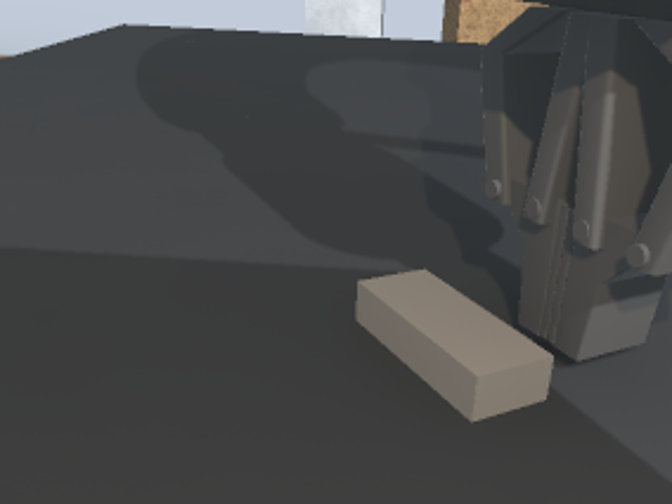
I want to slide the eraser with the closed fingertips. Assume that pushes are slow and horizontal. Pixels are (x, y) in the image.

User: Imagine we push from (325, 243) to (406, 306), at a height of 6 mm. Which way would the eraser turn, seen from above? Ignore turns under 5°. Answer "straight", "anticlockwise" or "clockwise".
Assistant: straight
